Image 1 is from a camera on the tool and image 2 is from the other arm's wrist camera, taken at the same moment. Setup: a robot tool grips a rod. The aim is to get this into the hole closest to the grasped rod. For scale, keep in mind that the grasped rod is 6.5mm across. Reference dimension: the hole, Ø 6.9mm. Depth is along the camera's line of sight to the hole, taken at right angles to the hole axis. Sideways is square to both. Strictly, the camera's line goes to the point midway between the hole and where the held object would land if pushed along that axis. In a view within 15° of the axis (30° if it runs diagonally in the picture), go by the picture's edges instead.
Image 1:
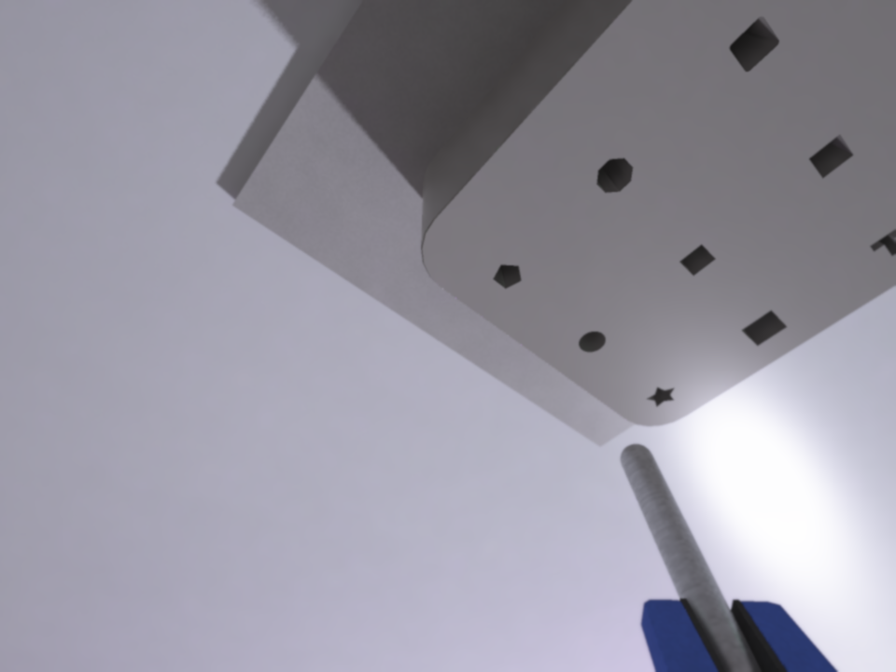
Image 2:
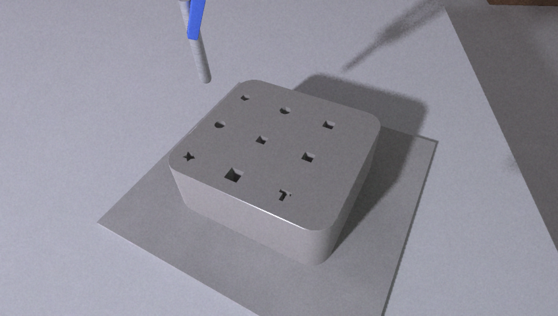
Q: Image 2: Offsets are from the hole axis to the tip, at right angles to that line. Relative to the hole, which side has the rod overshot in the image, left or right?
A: Left

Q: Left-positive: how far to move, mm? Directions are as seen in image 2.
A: -2.1 mm

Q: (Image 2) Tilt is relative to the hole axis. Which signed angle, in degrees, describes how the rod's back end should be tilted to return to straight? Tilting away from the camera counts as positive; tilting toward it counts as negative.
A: +3.9°

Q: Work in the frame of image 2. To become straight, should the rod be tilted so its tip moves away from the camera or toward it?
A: It should be tilted so its tip moves toward the camera.
